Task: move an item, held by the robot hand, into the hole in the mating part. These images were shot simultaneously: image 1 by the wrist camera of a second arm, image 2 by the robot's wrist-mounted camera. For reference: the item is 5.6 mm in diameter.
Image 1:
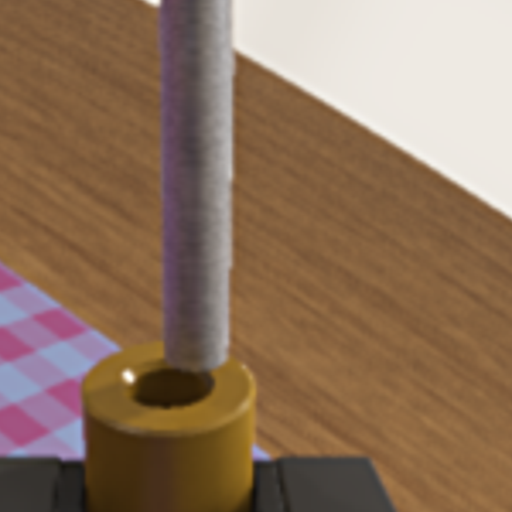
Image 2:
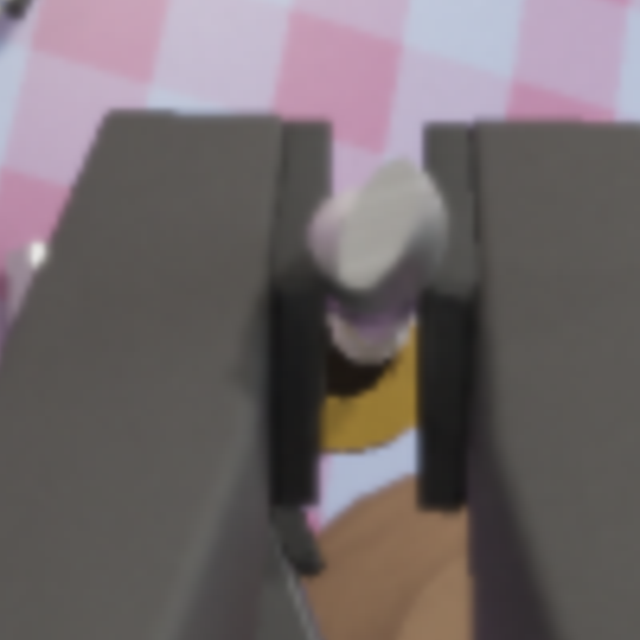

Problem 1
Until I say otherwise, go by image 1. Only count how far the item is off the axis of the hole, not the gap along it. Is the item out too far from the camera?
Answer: Yes
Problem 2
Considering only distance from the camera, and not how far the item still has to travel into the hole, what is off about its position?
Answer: It is too far from the camera
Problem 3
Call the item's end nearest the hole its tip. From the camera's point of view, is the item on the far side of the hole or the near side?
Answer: The far side
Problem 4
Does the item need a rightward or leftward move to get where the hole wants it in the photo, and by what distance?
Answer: Leftward, 2.4 mm
